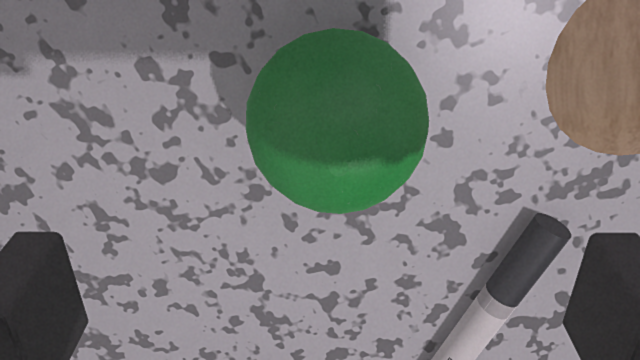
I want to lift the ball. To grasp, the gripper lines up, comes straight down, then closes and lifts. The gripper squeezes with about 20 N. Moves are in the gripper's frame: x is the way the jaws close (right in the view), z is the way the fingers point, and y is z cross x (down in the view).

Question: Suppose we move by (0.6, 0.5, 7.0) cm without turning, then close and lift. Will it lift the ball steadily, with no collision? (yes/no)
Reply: yes
